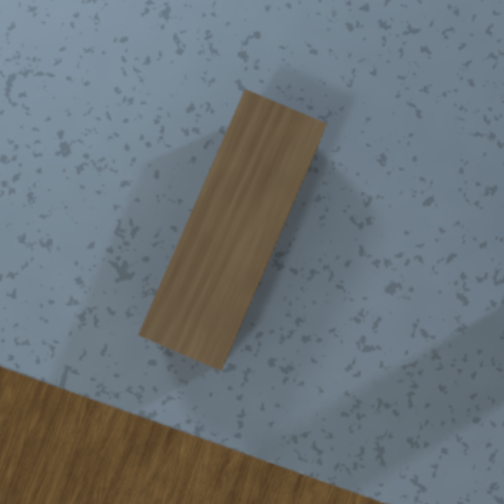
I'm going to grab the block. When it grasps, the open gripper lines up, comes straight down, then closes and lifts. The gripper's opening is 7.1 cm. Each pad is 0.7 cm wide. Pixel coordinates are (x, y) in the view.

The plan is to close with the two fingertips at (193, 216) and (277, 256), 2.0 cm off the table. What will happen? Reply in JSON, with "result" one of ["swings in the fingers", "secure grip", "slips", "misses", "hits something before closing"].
{"result": "secure grip"}
